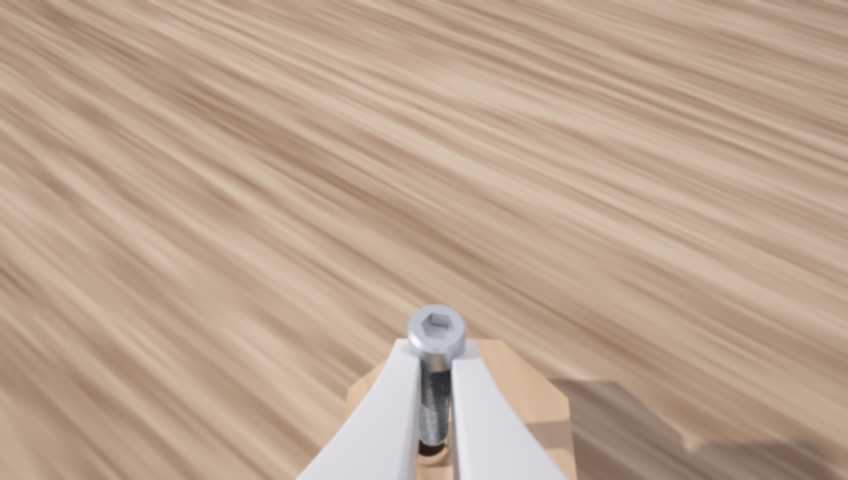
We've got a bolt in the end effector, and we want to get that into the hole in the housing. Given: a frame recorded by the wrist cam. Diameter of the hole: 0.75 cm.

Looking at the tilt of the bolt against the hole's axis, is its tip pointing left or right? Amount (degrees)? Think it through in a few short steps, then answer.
Tip at (432,432)
30 mm back along its center line: (436,346)
If it were straight, that would be at (433,352)
The difference has a component of 3.5 px right
At about 6.21 px/mm, that's 3.5 / 6.21 = 0.6 mm
Its tail end leans asin(0.6 / 30) = 1° that way, so its tip points left
Answer: 1° left

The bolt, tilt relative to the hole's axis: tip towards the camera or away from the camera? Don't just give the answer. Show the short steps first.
If it were straight, the bolt would be seen about 24° from end-on
It's seen about 26° from end-on
Its tail end leans 26 - 24 = 2° away from the camera, so its tip points towards the camera
Answer: towards

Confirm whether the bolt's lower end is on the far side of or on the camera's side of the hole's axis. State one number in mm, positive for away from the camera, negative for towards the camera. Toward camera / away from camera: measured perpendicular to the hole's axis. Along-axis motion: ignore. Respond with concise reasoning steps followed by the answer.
Tip at (432,432), hole at (428,438)
Gap along the axis ≈ 2.9 mm
Pushed straight in, it lands at (432,438)
Its miss has a component of 0.4 px away from the camera
Scale that way ≈ 4.81 px/mm
Offset = 0.4 / 4.81 = 0.1 mm
Answer: 0.1

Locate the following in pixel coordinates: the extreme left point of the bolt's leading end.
(418,431)

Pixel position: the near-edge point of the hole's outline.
(428,456)

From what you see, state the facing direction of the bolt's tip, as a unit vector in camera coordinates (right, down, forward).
[-0.01, 0.69, 0.73]

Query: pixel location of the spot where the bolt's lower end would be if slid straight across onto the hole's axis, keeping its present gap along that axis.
(428,432)
